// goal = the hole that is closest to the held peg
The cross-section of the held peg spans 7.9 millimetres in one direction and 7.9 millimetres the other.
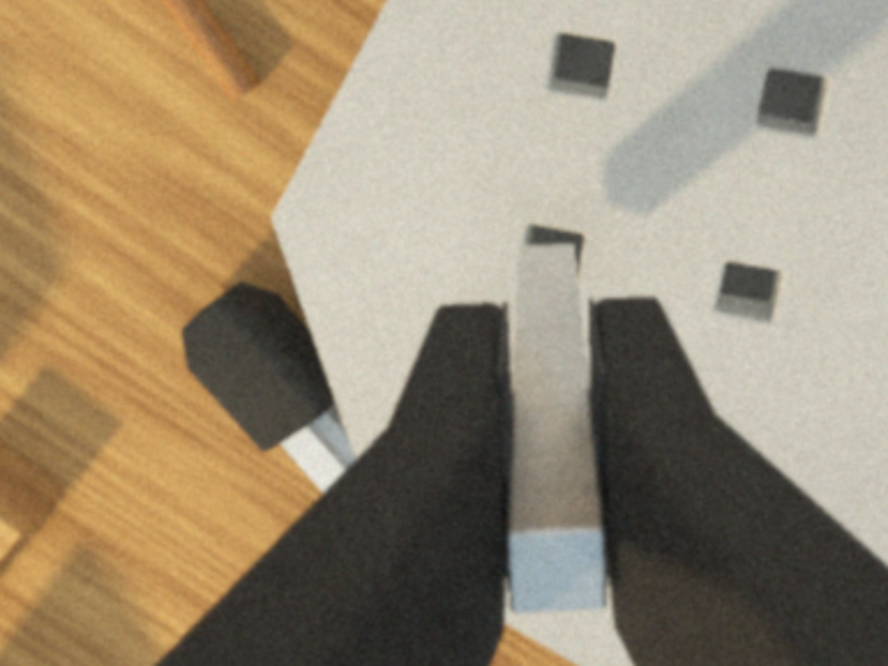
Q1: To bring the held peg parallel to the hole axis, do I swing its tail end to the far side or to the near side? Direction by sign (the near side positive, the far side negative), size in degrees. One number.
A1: -5.1
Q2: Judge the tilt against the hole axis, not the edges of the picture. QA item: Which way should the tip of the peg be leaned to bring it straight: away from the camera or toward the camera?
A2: The tip should be leaned 5.1° toward the camera.
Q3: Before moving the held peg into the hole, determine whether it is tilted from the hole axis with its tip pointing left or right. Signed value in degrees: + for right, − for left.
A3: -8.2
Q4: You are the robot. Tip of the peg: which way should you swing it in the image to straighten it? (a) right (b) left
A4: a
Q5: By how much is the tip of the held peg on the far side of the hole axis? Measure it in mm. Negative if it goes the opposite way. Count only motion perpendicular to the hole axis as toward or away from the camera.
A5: -1.0
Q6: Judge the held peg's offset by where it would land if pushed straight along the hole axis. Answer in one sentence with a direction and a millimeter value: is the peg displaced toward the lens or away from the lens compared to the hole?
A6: It is displaced 1.0 mm toward the lens.
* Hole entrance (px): [552, 255]
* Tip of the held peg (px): [546, 270]
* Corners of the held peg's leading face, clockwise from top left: [517, 245], [574, 243], [575, 295], [520, 297]
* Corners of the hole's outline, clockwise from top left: [528, 224], [585, 234], [576, 286], [520, 275]
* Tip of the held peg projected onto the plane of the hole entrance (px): [554, 249]
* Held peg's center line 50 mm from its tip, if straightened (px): [467, 503]
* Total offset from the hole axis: 1.0 mm
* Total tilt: 9.7°
